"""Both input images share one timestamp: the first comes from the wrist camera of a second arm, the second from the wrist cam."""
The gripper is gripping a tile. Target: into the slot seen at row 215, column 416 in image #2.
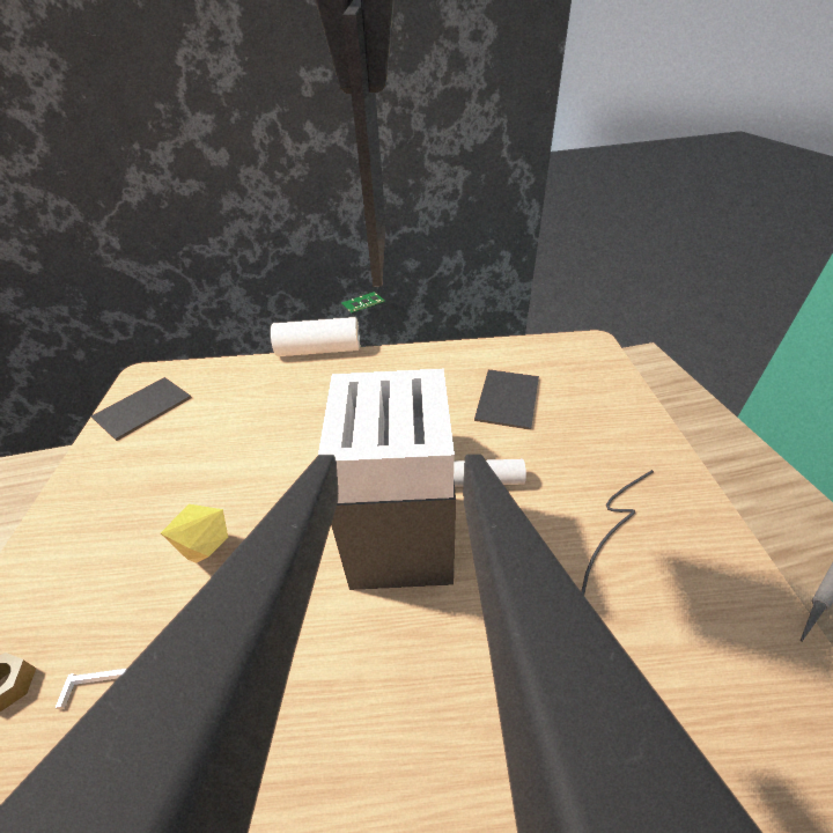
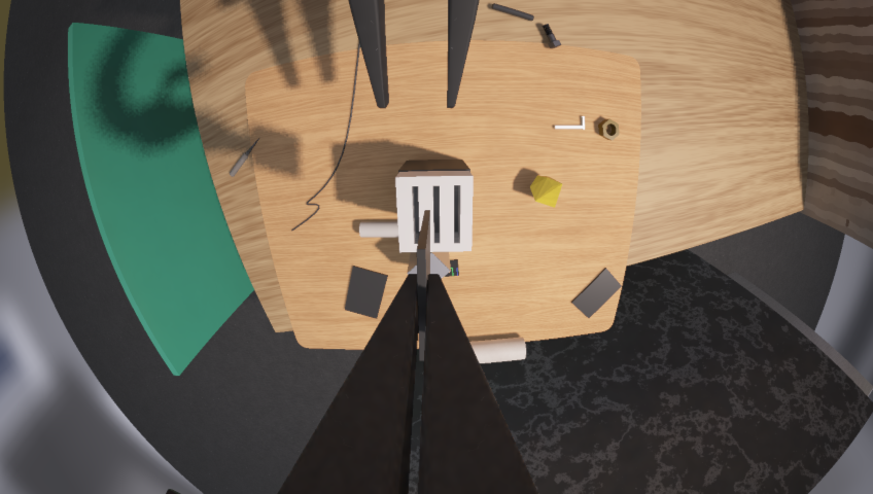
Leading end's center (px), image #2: (427, 250)
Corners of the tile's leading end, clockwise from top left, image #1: (378, 225), (386, 225), (382, 286), (372, 287)
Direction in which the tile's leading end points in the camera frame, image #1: [0.03, 0.69, 0.73]

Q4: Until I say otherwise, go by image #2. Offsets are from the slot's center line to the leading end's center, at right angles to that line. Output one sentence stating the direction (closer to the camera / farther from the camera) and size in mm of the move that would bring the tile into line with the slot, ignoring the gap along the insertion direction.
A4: Move it 5 mm farther from the camera.

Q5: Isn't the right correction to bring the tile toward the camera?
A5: No
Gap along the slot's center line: 89 mm
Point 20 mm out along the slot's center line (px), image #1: (416, 380)
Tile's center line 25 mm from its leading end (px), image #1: (374, 191)
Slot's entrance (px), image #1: (417, 408)
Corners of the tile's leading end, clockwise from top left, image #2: (424, 209), (430, 209), (430, 287), (425, 287)
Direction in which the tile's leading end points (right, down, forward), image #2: [0.01, -0.30, 0.95]
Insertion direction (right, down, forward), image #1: [0.04, 0.74, 0.67]
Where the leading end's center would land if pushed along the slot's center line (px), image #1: (395, 413)

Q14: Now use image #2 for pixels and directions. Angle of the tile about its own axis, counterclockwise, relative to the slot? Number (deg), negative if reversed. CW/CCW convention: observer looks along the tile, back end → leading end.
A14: -1

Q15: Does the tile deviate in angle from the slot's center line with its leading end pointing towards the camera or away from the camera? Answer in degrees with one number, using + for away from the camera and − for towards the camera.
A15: 4

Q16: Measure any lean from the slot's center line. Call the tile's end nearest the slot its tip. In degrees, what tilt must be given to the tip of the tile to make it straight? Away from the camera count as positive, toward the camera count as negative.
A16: -4°
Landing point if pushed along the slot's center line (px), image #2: (429, 212)
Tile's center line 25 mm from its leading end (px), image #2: (426, 264)
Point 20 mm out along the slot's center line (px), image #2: (414, 222)
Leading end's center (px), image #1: (380, 253)

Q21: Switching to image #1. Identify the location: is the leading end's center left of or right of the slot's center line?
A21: Left
